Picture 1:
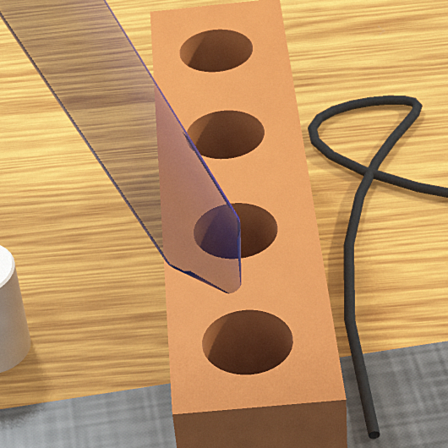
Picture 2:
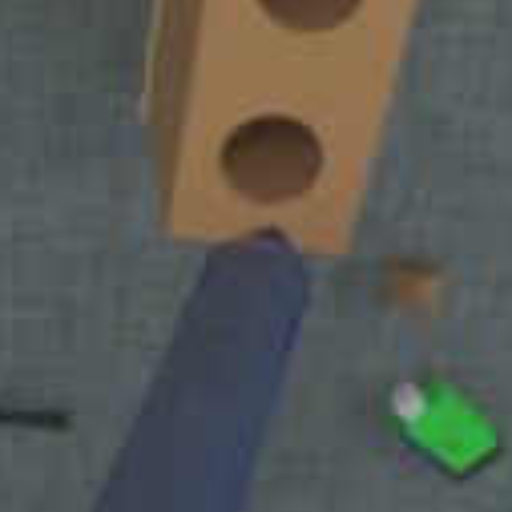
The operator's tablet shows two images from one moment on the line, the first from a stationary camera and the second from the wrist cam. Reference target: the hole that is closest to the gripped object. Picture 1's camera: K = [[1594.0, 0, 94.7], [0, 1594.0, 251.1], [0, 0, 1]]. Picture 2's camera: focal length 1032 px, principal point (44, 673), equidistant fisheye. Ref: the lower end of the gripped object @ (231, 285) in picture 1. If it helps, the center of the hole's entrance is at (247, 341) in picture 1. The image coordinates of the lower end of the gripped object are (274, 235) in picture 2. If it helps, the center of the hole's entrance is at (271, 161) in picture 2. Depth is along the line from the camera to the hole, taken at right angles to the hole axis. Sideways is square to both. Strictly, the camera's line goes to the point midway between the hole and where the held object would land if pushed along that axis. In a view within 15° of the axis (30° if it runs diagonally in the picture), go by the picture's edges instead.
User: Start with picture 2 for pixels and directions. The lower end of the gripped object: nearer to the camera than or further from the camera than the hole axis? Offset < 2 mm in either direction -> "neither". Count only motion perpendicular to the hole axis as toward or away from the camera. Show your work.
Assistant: Picture 2: tip at (274, 235), hole at (271, 161)
Picture 1: tip at (231, 285), hole at (247, 341)
Let g be the gap along the axis, d the offset away from picture 2's camera, and s the offset to the right in picture 2
s ≈ -3.9 mm
In picture 2 it looks 12.4 mm out along the axis: 0.49 g + 0.87 d + 0.02 s = 12.4
In picture 1 it looks 11.7 mm out along the axis: 0.7 g - 0.63 d + 0.34 s = 11.7
Solving: g = 20.9 mm, d = 2.6 mm
So: further
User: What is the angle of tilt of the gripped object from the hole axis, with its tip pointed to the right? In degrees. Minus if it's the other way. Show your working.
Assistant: Tip at (274, 235)
50 mm back along its center line: (204, 417)
If it were straight, that would be at (332, 431)
The difference has a component of 117.3 px to the left
At about 7.25 px/mm, that's 117.3 / 7.25 = 16.2 mm
Its rear end leans asin(16.2 / 50) = 19° that way, so its tip points to the right
So: 19
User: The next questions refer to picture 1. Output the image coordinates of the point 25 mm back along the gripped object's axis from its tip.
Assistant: (180, 206)
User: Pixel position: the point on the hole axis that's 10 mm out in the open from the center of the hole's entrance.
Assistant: (244, 308)
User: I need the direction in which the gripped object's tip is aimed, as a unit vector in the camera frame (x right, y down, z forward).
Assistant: [0.45, 0.63, 0.63]
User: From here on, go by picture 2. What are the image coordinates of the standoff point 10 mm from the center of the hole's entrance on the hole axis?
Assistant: (281, 186)
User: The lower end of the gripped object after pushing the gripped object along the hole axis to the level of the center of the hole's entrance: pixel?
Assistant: (255, 178)
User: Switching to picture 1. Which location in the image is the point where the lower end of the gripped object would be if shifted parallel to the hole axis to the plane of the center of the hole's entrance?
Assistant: (238, 356)
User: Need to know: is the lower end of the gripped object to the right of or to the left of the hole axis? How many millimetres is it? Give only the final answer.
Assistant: 2.3 mm left
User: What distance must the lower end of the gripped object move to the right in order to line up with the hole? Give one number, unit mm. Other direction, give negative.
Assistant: 2.3
